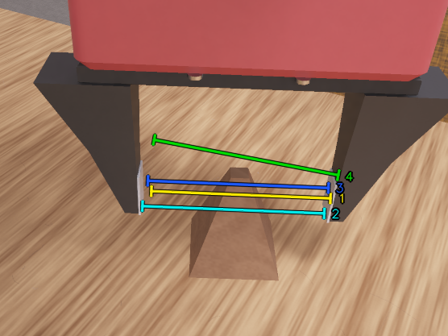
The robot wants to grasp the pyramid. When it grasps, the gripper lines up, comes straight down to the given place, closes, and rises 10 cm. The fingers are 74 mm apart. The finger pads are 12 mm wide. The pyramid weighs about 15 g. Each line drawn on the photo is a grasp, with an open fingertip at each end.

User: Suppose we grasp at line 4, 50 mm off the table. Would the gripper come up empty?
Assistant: Yes.
